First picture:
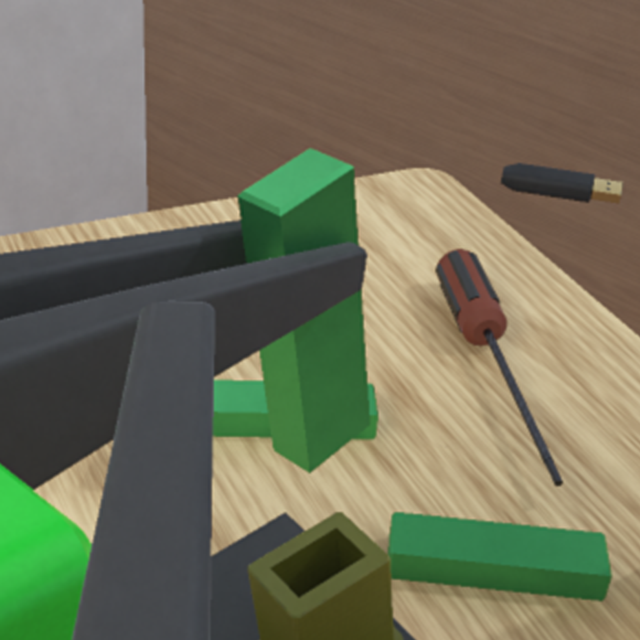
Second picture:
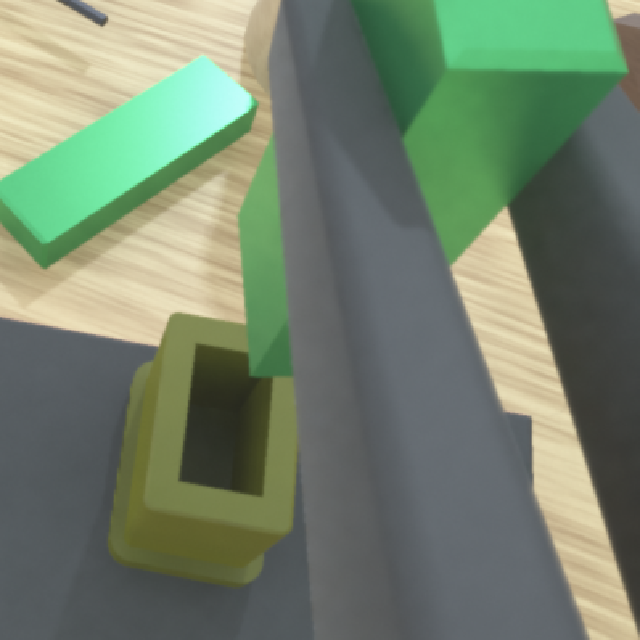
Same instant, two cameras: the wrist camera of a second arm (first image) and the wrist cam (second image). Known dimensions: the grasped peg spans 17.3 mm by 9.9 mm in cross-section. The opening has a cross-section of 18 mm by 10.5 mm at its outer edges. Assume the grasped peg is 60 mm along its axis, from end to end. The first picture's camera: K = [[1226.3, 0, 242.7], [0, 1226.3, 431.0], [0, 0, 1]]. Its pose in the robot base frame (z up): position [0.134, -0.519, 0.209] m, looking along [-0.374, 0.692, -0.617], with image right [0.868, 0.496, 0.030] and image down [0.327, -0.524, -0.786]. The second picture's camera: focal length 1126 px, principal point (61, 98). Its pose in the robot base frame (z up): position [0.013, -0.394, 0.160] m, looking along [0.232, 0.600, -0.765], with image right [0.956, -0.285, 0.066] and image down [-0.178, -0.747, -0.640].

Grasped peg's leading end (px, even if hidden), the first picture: (322, 440)
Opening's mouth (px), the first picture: (318, 561)
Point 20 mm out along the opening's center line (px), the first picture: (310, 498)
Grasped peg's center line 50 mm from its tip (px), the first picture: (300, 228)
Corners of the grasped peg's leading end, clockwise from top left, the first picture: (279, 453), (334, 410), (364, 427), (310, 472)
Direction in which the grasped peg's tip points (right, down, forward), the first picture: [0.12, 0.72, 0.69]
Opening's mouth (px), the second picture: (228, 417)
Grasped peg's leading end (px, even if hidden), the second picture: (289, 296)
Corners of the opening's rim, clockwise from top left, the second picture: (195, 342), (275, 357), (263, 497), (178, 481)
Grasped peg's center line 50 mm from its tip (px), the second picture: (452, 30)
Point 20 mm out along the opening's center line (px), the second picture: (257, 372)
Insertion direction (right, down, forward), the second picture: [-0.04, 0.50, 0.87]
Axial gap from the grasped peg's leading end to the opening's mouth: 34.2 mm
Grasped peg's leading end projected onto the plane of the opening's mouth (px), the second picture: (233, 387)
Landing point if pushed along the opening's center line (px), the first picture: (333, 553)
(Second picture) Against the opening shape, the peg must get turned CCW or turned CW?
CW
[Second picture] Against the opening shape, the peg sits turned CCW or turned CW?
CCW
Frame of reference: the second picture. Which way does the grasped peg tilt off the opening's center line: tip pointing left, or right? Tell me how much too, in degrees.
0°
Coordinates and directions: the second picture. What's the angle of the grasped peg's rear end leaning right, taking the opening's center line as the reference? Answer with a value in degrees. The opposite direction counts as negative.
0
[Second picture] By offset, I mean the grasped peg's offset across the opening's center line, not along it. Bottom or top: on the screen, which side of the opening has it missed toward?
top
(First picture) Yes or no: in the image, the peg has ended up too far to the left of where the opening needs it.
No
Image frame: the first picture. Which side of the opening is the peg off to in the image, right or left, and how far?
Right, 3.6 mm
